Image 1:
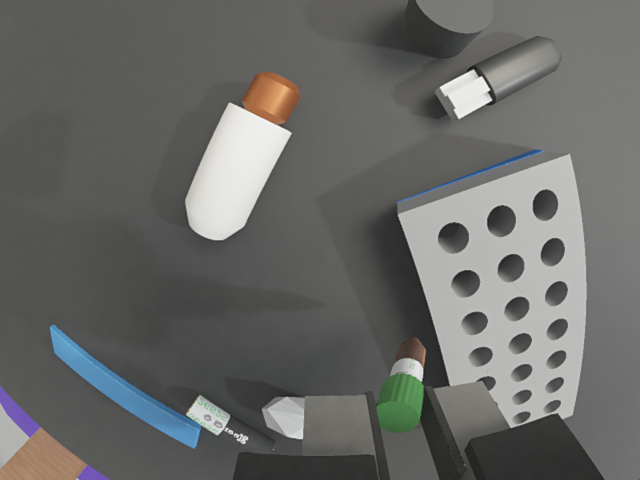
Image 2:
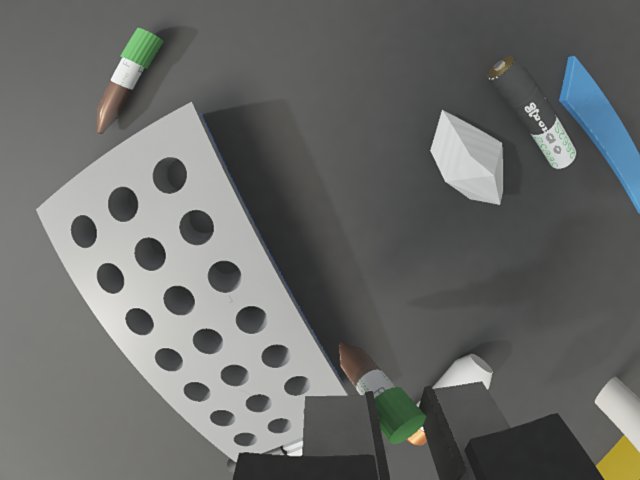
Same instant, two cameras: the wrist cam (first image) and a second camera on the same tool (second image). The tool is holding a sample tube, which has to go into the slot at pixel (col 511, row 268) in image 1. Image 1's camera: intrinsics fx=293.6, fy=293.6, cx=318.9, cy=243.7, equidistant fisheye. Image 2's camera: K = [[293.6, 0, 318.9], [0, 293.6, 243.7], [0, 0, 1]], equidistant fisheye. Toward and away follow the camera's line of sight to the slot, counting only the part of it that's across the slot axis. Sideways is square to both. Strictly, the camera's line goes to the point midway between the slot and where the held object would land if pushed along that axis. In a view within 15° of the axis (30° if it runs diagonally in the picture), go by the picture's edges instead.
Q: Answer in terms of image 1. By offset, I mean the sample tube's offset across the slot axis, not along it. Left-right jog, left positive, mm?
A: -37.4 mm

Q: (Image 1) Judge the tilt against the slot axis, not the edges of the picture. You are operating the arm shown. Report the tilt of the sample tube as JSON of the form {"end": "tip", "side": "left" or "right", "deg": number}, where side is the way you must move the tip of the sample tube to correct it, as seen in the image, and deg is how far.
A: {"end": "tip", "side": "left", "deg": 4}

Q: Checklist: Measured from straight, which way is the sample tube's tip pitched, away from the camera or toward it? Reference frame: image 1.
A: The tip is pitched 9° away from the camera.

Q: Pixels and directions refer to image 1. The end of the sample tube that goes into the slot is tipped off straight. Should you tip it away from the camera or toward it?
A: toward

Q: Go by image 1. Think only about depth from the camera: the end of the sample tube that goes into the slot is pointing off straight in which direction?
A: Away from the camera

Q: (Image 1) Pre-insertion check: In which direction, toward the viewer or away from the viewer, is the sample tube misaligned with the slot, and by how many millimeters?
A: Away from the viewer, 8.4 mm

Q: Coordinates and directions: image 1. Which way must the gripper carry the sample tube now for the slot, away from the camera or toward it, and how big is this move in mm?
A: Toward the camera, 8.4 mm.

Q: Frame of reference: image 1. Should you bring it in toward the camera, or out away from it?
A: In toward the camera
